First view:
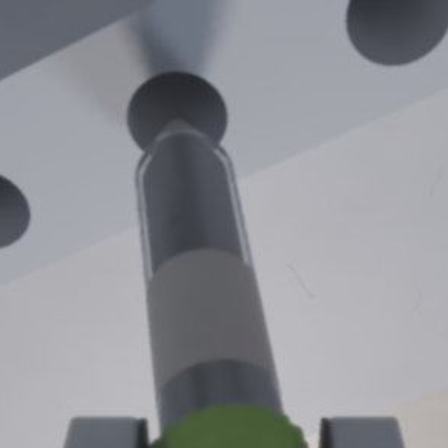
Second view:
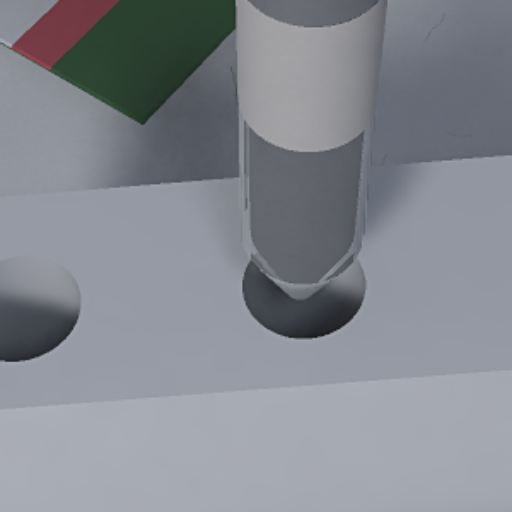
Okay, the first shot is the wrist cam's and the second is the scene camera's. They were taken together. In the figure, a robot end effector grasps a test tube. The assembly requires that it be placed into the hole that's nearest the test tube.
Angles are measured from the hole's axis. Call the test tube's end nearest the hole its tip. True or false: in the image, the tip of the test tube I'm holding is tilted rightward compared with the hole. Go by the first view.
False
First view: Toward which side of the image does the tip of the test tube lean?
Left
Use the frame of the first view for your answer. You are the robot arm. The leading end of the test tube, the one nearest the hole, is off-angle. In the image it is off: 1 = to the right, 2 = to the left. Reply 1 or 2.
2
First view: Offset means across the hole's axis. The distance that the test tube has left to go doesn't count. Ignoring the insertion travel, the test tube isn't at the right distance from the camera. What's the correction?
Bring it closer to the camera.
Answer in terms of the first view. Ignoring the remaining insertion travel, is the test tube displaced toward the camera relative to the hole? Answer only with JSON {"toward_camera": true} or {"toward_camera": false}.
{"toward_camera": false}
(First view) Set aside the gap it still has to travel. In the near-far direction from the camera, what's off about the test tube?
It's too far from the camera.
